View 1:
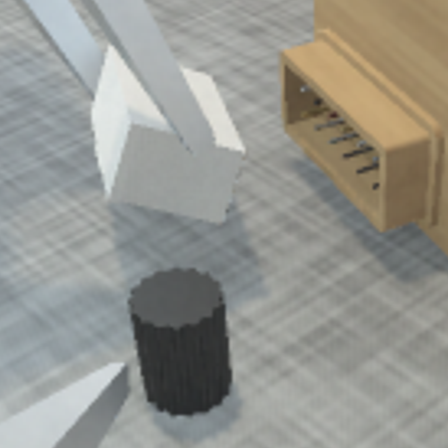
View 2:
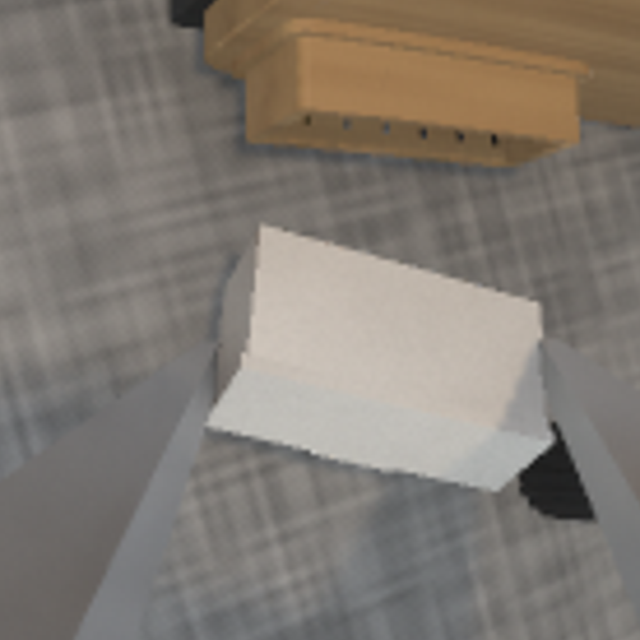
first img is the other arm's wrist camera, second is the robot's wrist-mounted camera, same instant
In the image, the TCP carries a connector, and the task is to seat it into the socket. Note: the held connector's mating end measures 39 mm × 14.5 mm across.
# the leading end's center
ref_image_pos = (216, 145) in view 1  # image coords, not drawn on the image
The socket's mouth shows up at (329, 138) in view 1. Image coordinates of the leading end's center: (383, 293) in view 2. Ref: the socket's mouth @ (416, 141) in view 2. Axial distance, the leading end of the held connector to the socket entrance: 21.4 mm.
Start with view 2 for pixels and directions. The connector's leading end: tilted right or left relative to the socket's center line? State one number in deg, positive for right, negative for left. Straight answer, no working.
2
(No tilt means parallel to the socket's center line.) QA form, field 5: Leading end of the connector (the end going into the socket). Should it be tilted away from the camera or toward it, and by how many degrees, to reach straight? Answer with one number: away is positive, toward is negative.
-29°
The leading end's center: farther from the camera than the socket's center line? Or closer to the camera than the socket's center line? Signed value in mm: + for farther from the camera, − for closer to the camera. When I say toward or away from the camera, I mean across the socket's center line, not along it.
-4.3
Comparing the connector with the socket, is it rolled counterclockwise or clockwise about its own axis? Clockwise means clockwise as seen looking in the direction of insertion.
counterclockwise
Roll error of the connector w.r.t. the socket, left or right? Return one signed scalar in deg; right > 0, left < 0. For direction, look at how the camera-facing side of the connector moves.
-5
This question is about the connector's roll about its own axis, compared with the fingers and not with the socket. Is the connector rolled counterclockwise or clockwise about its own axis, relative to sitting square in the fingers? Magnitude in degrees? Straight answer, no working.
clockwise, 23°
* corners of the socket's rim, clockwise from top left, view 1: (283, 61), (380, 154), (378, 220), (286, 125)
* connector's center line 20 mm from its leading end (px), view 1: (115, 119)
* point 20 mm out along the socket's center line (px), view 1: (237, 165)
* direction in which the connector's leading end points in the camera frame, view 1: [0.90, 0.16, 0.41]
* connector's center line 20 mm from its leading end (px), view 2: (379, 426)
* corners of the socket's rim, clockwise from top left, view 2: (262, 140), (309, 113), (563, 144), (504, 164)
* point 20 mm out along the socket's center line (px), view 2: (420, 285)
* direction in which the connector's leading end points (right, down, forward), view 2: [0.03, -0.84, 0.54]
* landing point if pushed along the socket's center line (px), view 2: (379, 134)
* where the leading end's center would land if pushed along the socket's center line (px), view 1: (314, 118)
